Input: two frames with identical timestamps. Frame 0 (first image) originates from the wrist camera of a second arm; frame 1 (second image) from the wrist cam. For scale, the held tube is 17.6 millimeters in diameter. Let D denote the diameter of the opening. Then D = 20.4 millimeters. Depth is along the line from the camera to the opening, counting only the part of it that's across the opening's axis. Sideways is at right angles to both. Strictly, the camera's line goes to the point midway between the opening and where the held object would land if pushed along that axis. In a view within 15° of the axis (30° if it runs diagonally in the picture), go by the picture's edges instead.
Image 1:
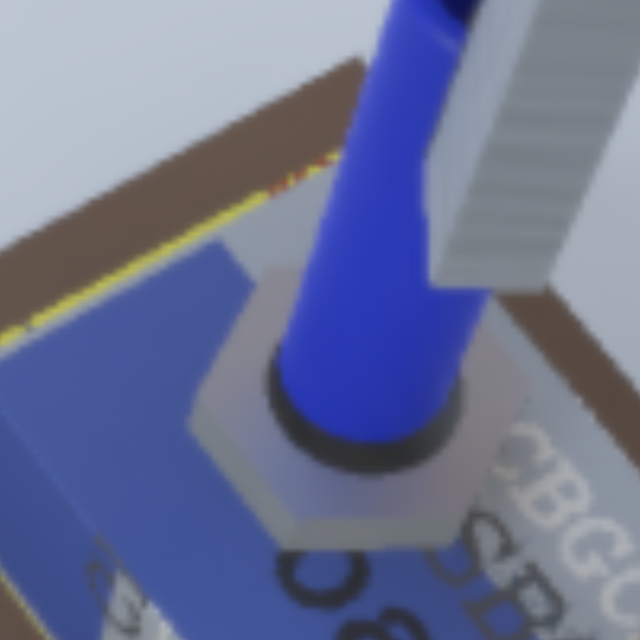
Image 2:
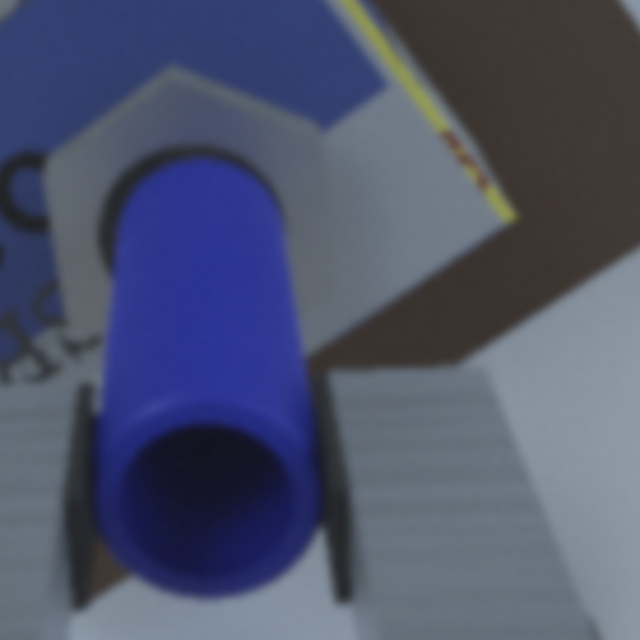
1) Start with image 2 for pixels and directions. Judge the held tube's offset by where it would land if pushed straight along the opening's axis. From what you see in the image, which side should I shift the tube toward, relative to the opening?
The left
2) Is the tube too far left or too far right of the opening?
right
